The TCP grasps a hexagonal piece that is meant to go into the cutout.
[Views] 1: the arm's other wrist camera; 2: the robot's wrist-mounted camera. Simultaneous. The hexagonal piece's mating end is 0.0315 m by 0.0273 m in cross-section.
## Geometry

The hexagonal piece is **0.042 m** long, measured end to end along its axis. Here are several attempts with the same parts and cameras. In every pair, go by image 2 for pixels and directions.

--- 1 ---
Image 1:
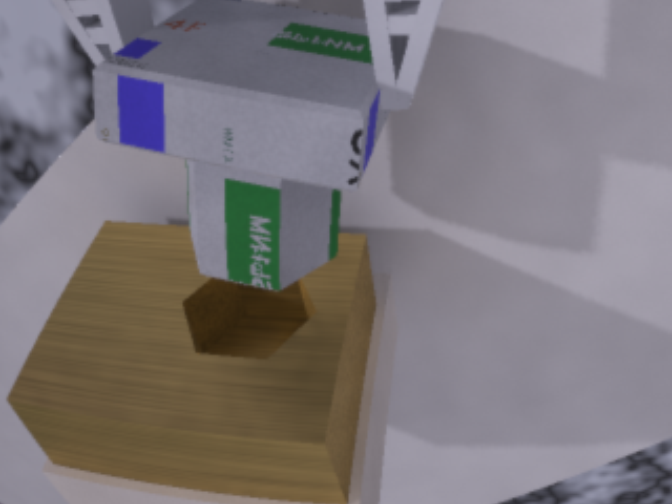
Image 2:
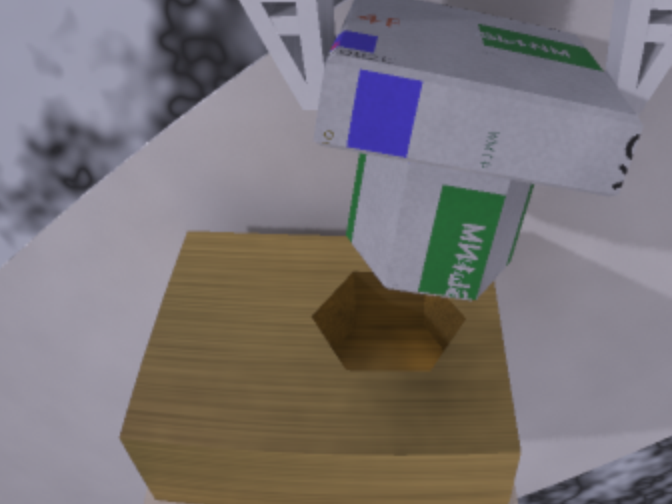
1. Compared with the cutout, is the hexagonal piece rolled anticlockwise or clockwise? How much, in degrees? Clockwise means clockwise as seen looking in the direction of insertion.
1.6° clockwise

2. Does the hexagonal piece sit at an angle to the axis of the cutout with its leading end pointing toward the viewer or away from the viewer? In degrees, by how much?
7.5° toward

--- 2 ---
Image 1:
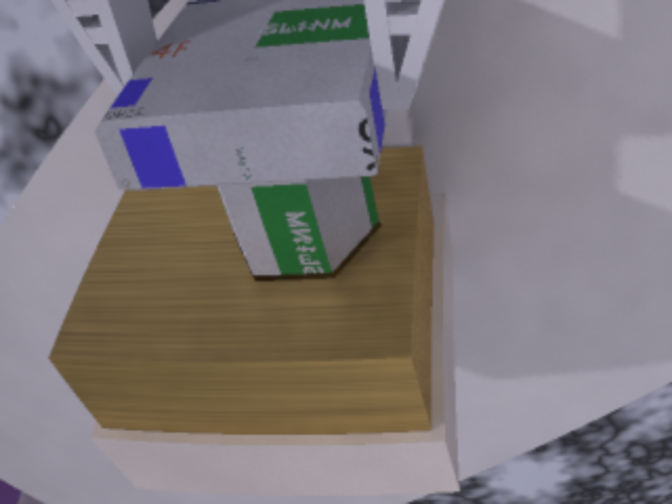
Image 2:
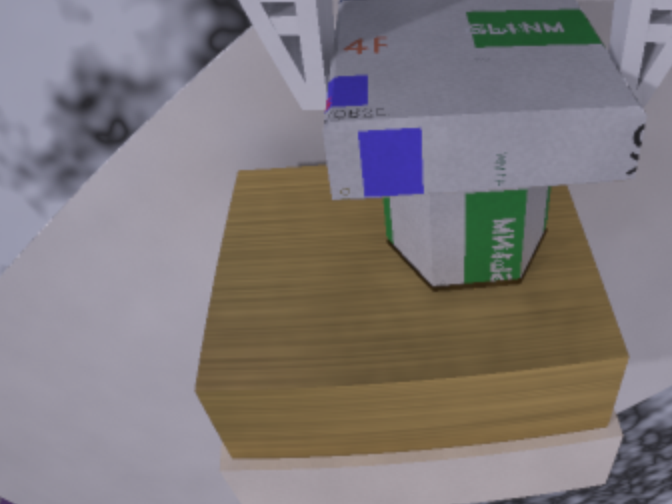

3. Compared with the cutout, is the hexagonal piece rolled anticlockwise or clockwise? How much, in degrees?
0.0°

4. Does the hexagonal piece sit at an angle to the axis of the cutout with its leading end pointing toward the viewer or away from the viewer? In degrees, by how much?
0.1° toward

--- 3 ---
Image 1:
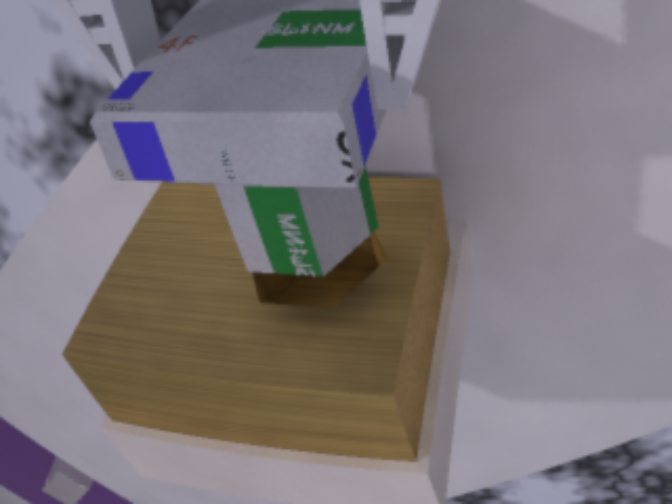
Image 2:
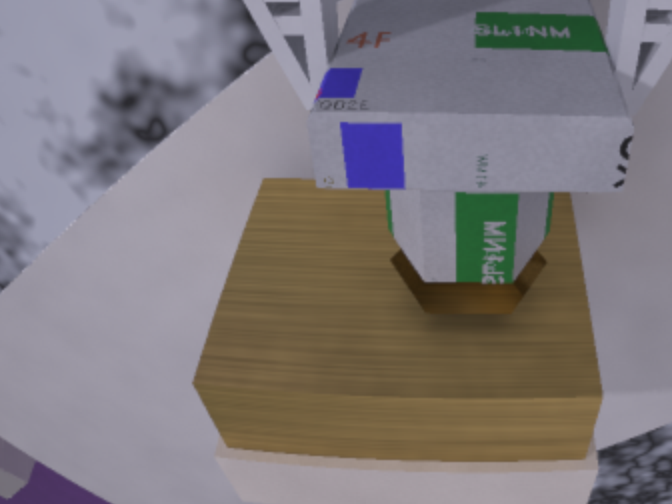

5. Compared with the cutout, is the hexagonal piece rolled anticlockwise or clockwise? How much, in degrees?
0.0°

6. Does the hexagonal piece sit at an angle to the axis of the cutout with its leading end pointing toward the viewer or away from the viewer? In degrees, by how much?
0.0°
